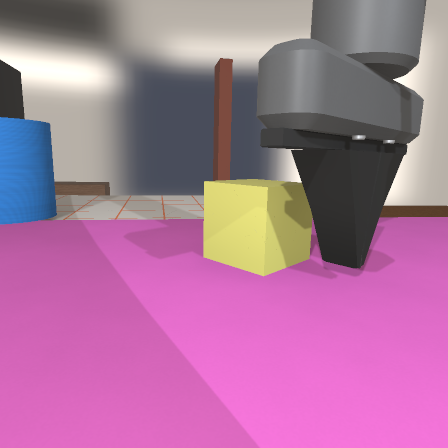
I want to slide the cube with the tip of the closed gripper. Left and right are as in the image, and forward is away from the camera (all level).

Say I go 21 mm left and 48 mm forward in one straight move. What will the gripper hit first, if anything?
The cube
